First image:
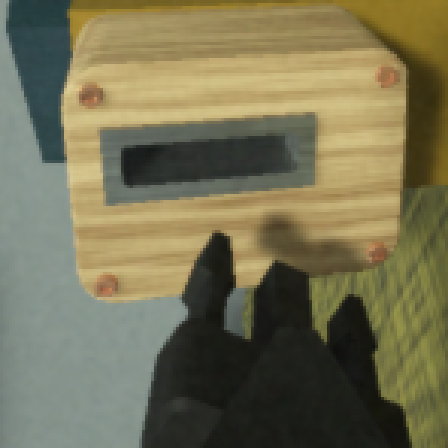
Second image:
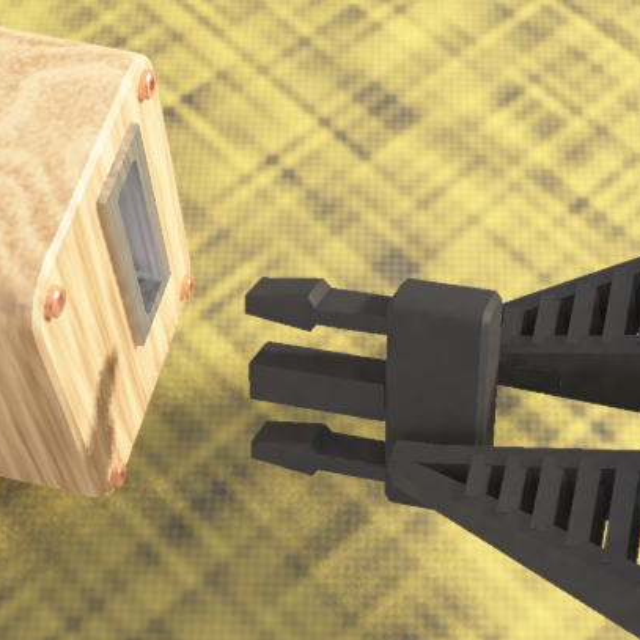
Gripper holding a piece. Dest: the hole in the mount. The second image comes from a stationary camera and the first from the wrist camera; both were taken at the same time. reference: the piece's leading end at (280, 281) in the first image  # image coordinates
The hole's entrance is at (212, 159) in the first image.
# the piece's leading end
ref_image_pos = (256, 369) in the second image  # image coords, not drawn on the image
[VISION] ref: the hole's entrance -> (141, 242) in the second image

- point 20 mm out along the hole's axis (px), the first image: (223, 211)
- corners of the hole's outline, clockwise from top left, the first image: (119, 147), (298, 132), (298, 171), (122, 187)
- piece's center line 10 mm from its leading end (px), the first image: (281, 320)
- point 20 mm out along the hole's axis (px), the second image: (258, 266)
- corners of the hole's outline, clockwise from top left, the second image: (135, 155), (162, 279), (147, 319), (116, 199)
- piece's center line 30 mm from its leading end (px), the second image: (432, 398)
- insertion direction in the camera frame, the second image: [-0.98, -0.21, 0.07]
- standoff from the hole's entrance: 22.9 mm
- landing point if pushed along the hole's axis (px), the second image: (123, 340)
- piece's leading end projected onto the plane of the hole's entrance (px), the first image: (260, 215)
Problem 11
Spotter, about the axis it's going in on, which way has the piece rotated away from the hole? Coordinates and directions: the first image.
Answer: Clockwise
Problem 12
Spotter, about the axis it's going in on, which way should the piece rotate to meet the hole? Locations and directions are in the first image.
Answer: Counterclockwise
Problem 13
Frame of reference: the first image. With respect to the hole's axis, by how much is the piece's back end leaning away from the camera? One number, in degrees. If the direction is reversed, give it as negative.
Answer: 0
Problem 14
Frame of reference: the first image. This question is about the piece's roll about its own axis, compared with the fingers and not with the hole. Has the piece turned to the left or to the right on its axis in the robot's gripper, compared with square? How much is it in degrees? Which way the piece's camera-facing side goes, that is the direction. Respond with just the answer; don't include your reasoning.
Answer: right, 30°
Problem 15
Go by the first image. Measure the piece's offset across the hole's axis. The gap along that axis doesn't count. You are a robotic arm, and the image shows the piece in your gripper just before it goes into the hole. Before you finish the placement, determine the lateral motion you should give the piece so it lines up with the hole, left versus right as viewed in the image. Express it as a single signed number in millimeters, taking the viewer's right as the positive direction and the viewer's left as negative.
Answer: -6.5 mm
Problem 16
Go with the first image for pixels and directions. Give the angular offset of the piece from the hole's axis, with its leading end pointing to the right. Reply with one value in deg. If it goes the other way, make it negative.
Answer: 9
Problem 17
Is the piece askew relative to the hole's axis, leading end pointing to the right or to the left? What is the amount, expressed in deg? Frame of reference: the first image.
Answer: right, 9°
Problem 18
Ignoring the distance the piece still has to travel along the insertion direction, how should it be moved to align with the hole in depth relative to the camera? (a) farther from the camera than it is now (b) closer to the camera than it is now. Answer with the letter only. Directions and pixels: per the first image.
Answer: b
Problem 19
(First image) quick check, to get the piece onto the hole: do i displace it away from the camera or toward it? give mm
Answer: toward the camera, 15.3 mm
